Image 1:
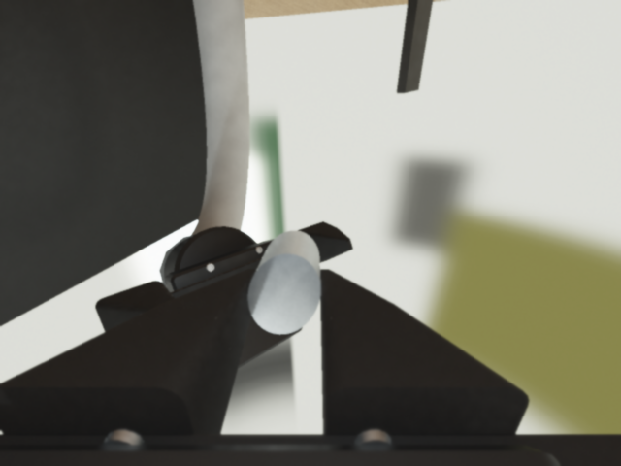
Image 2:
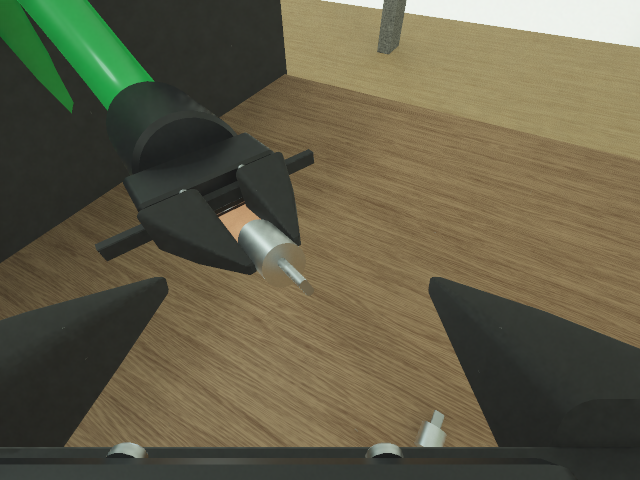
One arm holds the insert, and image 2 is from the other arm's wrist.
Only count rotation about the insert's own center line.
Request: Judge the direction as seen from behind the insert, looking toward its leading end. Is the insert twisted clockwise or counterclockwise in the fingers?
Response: Clockwise
